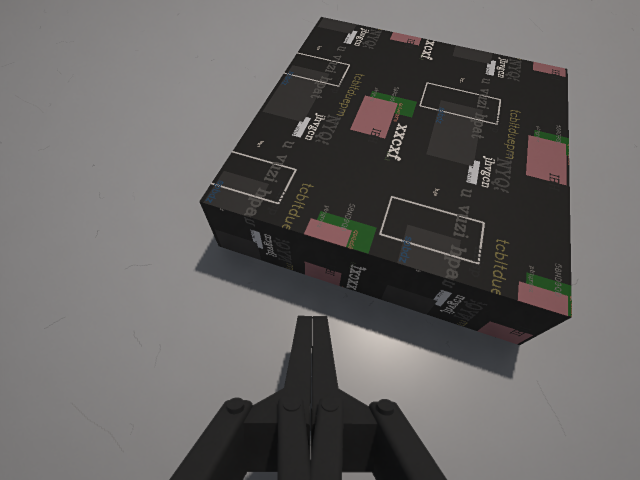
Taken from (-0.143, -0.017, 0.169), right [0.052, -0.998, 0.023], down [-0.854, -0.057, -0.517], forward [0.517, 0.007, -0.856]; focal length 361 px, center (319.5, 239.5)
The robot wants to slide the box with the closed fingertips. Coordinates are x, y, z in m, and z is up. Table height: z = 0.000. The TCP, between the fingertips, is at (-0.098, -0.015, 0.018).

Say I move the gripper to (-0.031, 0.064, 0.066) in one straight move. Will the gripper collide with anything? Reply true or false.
false

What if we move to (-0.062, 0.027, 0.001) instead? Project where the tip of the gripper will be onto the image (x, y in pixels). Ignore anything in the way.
(234, 269)
